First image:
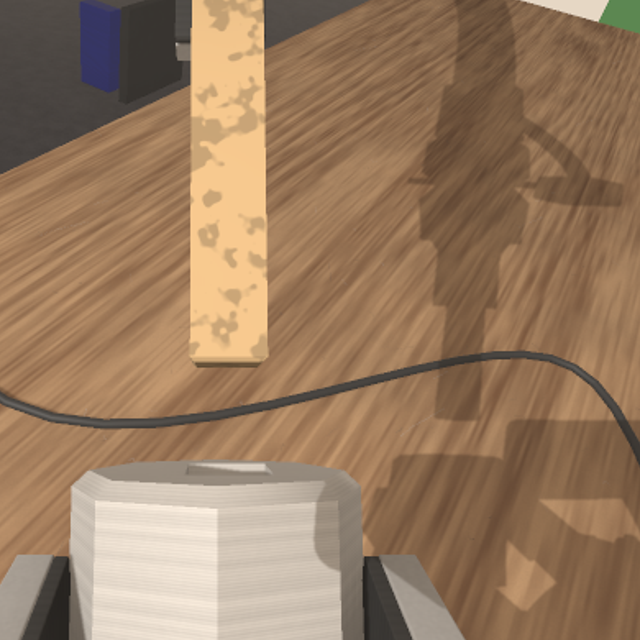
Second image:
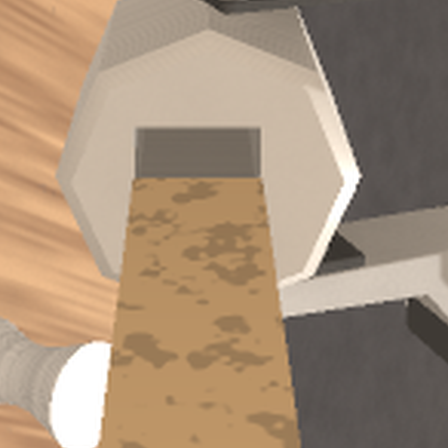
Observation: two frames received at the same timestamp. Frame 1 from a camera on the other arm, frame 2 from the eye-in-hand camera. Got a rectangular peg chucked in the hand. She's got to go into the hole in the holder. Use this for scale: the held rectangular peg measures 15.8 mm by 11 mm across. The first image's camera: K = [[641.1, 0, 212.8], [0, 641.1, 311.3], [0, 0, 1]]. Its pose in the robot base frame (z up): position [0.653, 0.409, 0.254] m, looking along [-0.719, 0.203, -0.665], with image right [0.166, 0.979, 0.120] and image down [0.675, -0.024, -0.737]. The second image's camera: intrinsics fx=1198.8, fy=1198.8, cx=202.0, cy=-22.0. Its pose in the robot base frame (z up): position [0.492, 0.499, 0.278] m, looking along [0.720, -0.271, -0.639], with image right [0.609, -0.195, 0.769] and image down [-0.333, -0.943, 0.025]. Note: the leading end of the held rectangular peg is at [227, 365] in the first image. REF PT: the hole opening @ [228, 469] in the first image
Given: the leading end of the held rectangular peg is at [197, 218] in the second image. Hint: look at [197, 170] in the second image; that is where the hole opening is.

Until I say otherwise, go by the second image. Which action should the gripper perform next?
It's lined up and straight, so guide it straight in.
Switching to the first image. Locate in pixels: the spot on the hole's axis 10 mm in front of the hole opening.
[227, 401]
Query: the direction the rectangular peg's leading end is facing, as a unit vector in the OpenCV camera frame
[0.00, 0.99, -0.14]
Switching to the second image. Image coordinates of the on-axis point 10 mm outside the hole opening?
[197, 200]
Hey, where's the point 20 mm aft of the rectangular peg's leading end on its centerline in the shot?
[198, 295]
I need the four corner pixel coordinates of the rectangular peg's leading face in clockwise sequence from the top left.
[138, 181], [256, 181], [255, 254], [139, 254]
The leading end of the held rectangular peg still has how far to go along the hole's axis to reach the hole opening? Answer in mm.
15.5 mm
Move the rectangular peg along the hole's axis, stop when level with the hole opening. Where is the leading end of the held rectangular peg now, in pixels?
[197, 170]
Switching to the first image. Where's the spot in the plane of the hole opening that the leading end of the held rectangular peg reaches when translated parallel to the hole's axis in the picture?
[228, 469]
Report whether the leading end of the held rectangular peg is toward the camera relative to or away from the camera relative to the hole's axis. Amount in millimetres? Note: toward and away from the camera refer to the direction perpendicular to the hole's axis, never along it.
0.0 mm
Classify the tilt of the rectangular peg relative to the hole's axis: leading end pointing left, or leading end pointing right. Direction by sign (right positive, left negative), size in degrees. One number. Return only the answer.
0.0
